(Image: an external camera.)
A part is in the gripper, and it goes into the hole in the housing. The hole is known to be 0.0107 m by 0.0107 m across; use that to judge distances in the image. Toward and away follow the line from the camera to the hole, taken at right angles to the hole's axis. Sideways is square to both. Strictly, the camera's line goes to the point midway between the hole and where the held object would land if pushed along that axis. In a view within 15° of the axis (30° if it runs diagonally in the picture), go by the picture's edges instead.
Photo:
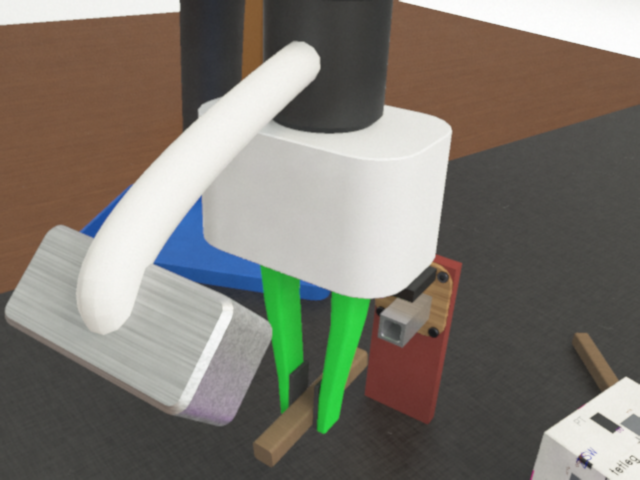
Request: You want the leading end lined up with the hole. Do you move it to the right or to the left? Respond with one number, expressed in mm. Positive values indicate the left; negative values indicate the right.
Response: -3.0
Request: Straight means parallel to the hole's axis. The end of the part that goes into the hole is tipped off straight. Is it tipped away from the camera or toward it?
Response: toward
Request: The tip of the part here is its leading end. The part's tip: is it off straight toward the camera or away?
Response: Toward, by 8°.
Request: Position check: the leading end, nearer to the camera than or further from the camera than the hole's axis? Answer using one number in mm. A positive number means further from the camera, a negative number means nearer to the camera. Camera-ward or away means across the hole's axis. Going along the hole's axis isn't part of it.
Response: 2.3
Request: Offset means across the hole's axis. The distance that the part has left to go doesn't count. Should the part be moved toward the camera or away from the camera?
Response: toward the camera
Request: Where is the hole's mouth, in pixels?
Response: (391, 330)
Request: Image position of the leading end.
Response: (358, 355)
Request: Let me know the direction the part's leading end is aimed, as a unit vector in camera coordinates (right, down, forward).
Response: [0.59, -0.46, 0.66]
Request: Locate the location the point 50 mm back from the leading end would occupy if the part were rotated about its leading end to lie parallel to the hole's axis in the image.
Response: (303, 411)
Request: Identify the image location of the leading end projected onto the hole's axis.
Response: (365, 357)
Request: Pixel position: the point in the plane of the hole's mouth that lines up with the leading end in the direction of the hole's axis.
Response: (385, 329)
